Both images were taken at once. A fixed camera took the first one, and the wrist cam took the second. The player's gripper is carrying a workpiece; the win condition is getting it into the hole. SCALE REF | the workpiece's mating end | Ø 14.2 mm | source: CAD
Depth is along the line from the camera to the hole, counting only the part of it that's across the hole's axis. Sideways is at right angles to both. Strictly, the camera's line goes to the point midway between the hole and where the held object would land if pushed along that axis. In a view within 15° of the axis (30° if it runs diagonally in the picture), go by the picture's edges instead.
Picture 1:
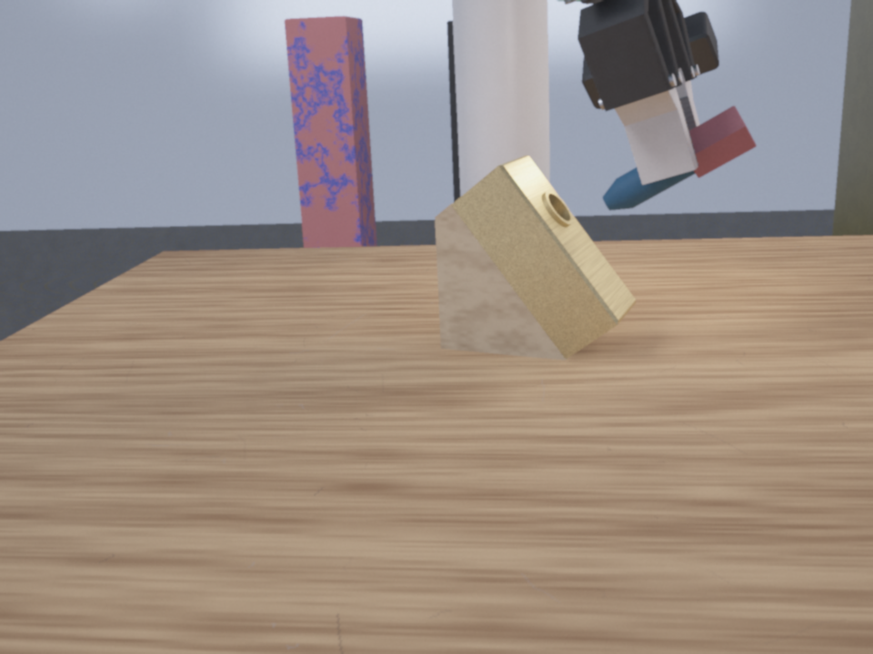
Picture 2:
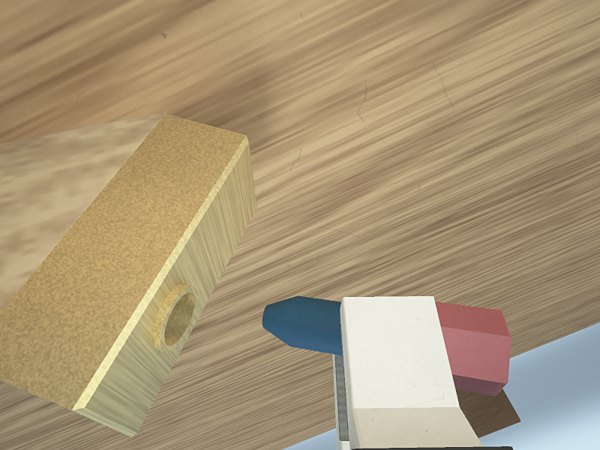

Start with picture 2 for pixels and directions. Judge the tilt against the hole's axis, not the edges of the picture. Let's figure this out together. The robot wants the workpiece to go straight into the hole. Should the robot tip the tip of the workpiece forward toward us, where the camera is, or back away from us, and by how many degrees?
Forward toward us, 6 degrees.
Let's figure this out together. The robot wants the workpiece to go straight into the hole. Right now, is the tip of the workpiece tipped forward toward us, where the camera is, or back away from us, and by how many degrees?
Back away from us, 6 degrees.
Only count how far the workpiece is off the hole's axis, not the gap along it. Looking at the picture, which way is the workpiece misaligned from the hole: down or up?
Up
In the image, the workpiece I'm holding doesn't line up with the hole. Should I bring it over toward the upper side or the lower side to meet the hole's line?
lower
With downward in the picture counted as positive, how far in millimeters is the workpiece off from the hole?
-8.4 mm
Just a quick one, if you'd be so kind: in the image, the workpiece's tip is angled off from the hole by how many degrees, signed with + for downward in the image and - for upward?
+10°
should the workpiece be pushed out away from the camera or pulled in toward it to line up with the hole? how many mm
pulled in toward the camera, 10.1 mm
